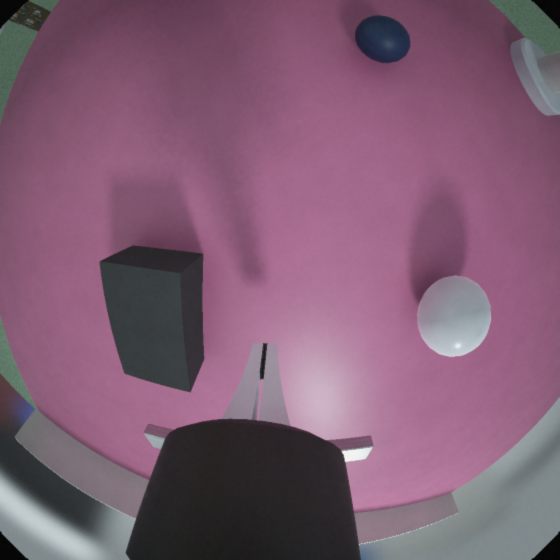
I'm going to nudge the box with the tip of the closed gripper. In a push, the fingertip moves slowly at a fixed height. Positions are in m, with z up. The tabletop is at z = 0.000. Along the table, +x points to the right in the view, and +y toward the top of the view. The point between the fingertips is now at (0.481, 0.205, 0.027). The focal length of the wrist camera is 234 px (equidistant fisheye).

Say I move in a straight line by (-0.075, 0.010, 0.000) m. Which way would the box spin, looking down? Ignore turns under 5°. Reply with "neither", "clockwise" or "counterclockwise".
neither

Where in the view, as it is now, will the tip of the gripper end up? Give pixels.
(154, 326)

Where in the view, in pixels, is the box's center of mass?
(157, 319)

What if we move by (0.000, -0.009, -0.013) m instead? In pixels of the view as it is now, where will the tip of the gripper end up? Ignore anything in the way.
(267, 345)
